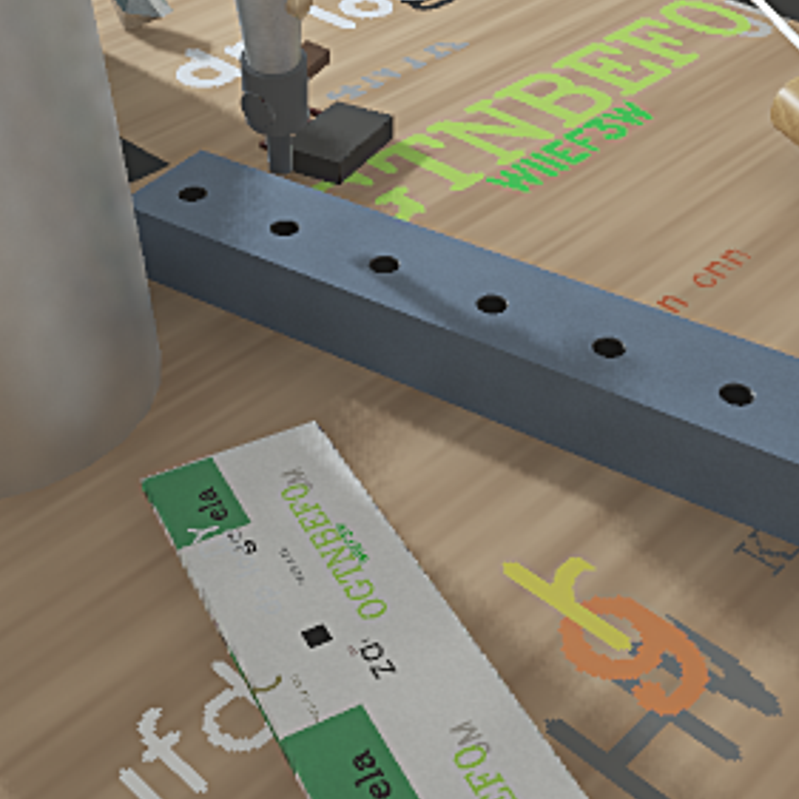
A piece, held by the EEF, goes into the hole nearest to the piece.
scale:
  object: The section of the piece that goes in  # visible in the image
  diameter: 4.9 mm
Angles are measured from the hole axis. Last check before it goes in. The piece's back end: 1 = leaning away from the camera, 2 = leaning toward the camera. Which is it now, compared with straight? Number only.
2

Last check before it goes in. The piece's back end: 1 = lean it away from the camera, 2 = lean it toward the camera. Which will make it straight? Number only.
1

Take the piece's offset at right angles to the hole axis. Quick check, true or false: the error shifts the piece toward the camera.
False

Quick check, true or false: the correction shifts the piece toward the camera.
True
